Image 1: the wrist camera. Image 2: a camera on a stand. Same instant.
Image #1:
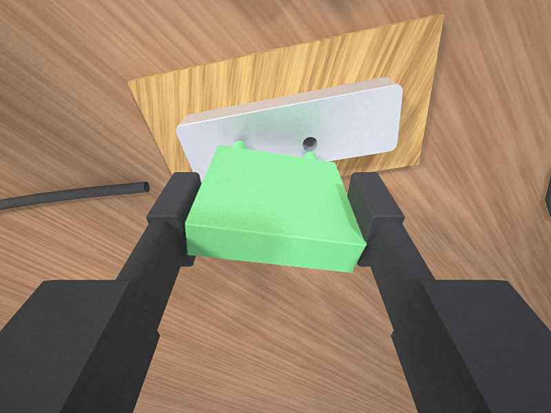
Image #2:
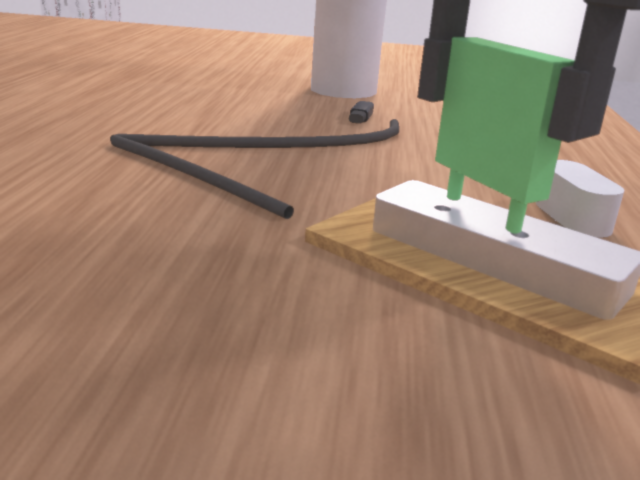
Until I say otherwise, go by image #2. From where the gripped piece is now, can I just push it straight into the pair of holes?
No. Twist the gripped piece 20 degrees anticlockwise, as seen from its tail end. Then push it straight in.
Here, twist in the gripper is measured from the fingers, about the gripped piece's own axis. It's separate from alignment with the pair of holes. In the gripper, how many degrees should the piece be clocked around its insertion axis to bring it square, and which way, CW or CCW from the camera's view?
9° CCW
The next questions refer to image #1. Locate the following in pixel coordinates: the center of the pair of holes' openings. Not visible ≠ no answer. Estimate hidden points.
(275, 150)
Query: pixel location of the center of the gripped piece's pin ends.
(275, 151)
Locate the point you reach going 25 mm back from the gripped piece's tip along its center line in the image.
(275, 177)
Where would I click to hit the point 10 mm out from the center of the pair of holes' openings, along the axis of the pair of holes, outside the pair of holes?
(275, 159)
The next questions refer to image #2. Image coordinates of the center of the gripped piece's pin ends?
(481, 213)
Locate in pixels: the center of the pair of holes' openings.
(479, 220)
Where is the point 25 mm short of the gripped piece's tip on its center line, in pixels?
(492, 155)
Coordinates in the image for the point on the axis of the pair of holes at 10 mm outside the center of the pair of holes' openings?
(483, 198)
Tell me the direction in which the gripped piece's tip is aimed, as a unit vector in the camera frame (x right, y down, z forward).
[-0.06, 0.90, 0.43]
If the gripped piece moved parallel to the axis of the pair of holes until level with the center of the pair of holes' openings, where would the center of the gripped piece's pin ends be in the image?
(480, 220)
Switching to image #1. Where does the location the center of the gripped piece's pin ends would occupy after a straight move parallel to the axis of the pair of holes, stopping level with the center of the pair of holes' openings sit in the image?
(275, 149)
